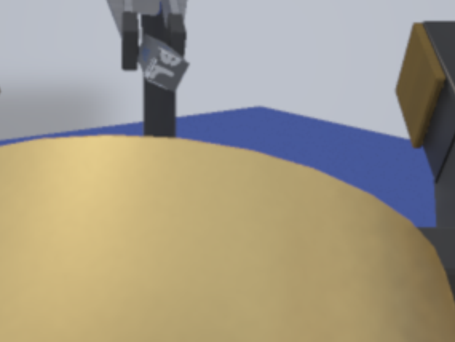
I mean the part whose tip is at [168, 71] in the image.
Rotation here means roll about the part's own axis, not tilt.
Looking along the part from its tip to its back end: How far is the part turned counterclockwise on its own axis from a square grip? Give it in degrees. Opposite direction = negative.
-24.3
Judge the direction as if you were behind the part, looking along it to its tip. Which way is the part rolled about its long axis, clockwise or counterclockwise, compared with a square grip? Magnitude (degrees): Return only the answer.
Counterclockwise, 24.3°
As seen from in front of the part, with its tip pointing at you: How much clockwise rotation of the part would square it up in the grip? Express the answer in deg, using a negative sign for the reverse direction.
-24.3
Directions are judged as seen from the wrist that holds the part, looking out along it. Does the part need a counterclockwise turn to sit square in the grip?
No
